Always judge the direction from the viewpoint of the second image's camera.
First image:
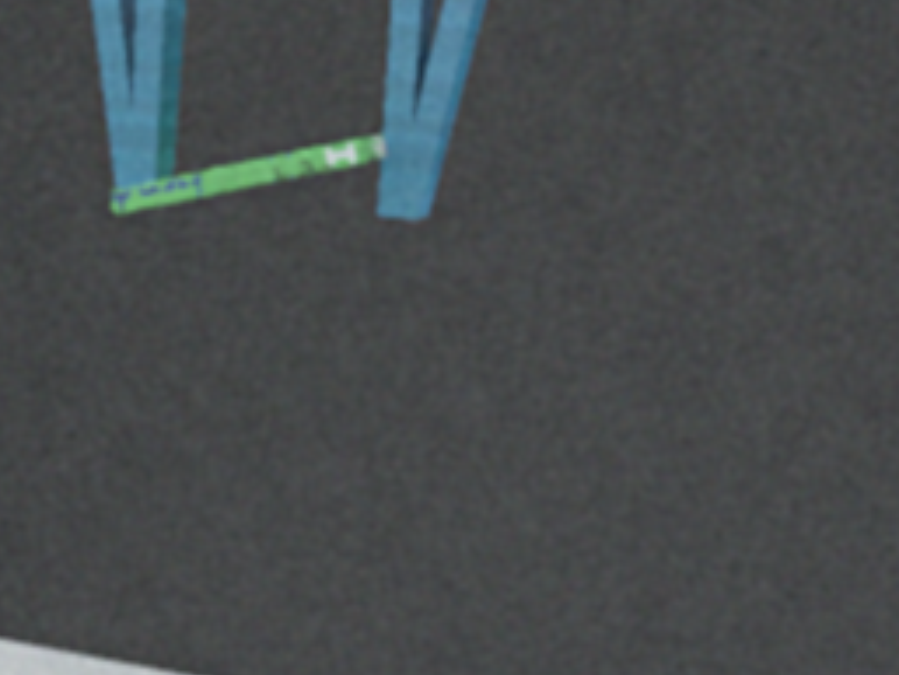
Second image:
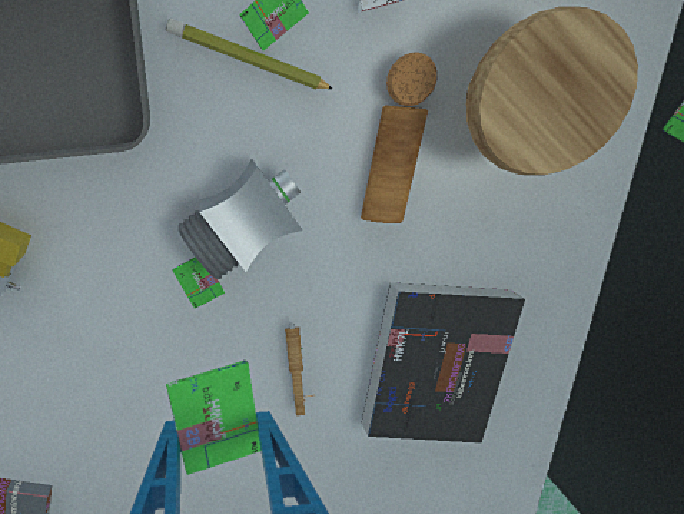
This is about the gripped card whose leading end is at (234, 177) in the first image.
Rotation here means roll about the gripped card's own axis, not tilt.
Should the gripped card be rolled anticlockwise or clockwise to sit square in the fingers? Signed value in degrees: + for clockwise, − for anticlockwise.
15.8

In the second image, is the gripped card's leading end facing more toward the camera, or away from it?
Toward

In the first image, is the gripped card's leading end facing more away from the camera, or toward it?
Toward
